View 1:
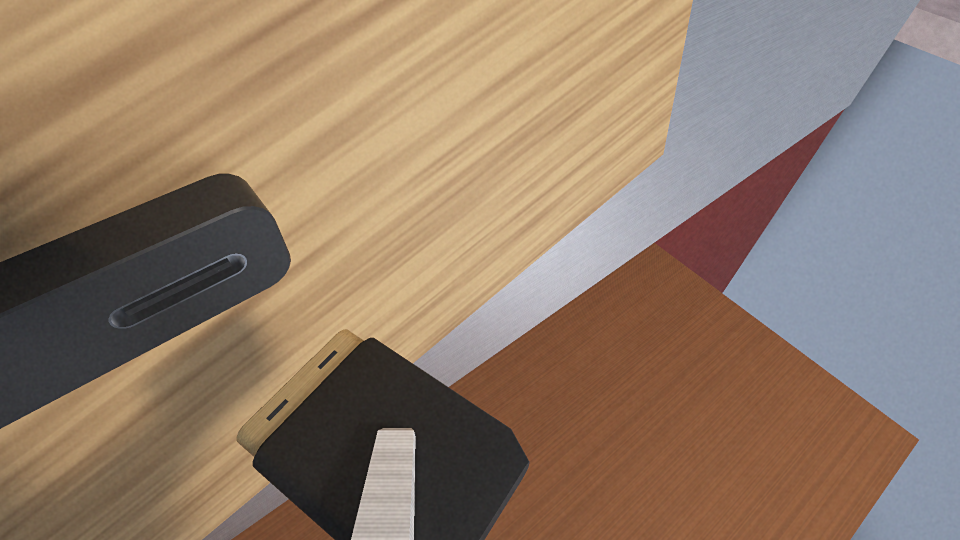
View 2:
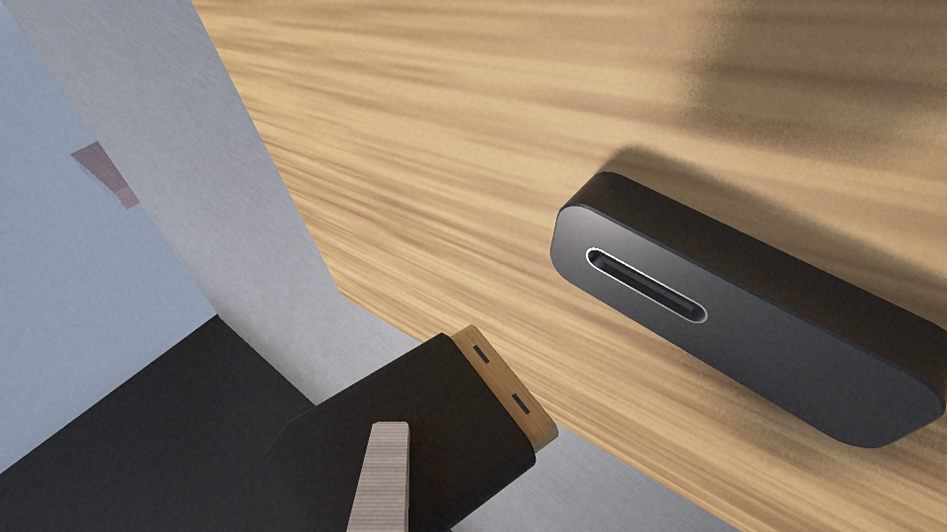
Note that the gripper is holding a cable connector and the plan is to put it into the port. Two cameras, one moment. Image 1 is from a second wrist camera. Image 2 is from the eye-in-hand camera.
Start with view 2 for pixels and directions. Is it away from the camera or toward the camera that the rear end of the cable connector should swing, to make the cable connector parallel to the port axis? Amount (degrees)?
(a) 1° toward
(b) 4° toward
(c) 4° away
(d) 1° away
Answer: b

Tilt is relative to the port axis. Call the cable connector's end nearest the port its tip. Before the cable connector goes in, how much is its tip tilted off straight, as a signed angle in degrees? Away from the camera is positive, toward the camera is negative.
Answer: -4°

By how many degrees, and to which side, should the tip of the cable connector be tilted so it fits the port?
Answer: 16° to the left

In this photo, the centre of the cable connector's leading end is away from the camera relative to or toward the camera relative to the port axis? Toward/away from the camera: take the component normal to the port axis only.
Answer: Away
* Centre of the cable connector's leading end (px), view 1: (296, 382)
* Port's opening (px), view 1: (181, 289)
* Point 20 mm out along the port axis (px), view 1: (213, 348)
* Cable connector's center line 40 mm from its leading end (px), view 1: (452, 500)
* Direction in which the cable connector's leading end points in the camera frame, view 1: [-0.82, -0.45, 0.36]
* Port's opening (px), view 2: (643, 284)
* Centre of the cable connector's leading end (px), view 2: (511, 376)
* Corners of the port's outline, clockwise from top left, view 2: (591, 246), (708, 310), (698, 325), (586, 261)
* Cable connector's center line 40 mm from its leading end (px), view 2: (336, 493)
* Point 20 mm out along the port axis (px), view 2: (601, 341)
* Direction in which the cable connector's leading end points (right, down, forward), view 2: [0.82, -0.45, 0.36]
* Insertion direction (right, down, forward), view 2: [0.63, -0.60, 0.50]
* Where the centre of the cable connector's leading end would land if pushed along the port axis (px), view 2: (604, 264)
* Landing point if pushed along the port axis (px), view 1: (224, 266)

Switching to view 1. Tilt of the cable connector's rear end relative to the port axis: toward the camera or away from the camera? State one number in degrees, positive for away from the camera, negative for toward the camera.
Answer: -1
